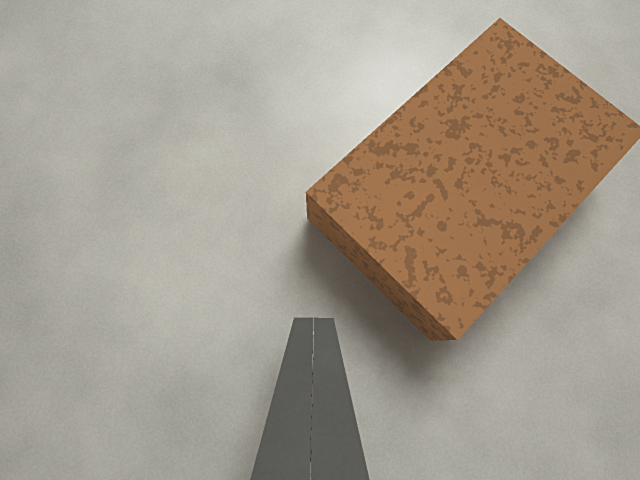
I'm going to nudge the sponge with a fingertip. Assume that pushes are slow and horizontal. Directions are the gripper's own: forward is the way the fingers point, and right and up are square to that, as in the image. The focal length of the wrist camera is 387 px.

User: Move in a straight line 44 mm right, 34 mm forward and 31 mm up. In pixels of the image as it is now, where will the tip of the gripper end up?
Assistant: (435, 203)

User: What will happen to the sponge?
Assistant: It slides along with almost no turn.
